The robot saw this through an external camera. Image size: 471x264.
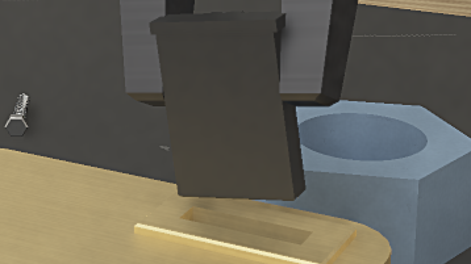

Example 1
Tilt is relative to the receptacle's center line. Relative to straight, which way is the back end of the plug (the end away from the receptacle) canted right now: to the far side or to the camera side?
Far side

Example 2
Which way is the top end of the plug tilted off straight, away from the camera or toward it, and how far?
Away from the camera, 4 degrees

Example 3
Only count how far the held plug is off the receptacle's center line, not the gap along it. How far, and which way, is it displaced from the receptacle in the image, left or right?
0.8 mm left

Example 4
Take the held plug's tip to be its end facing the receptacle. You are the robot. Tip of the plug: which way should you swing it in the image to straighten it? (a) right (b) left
b

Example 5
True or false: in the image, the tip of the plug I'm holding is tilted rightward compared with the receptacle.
True

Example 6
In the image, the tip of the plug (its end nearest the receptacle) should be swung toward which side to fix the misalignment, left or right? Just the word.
left

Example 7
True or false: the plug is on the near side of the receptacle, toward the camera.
False

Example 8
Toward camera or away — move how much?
4.9 mm toward the camera.

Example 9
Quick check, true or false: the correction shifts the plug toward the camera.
True
